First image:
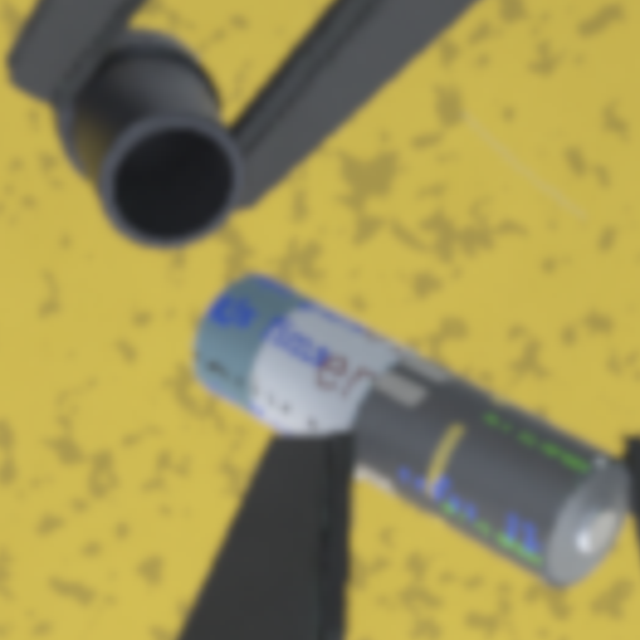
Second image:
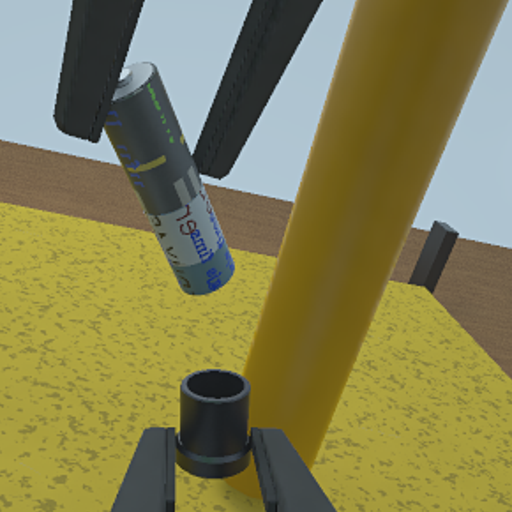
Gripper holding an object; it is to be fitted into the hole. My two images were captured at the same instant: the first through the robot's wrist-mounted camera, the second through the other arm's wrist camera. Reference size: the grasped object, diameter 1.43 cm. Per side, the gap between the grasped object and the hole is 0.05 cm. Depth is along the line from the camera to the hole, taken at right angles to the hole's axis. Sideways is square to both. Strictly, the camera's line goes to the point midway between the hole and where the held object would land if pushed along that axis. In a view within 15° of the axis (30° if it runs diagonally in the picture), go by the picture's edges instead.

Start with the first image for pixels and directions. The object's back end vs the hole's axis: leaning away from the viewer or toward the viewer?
Away
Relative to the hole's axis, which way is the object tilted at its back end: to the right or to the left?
Right
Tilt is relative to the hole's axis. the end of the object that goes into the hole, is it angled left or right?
left
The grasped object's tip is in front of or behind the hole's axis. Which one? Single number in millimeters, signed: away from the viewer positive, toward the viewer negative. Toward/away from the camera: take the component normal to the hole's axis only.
4.1
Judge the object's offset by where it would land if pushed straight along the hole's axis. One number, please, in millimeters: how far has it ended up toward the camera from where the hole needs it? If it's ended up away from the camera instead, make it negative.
-4.1 mm
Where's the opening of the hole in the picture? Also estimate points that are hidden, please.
(173, 184)
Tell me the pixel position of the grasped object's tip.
(238, 332)
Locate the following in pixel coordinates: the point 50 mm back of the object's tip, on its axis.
(590, 524)
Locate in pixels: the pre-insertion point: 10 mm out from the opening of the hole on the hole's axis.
(193, 222)
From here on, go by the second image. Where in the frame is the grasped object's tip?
(207, 276)
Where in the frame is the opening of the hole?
(215, 384)
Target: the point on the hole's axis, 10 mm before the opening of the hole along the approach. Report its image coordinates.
(217, 349)
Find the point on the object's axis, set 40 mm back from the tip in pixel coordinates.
(142, 128)
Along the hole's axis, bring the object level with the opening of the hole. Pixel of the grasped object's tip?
(204, 378)
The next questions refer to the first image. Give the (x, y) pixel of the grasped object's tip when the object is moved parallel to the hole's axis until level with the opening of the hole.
(178, 215)
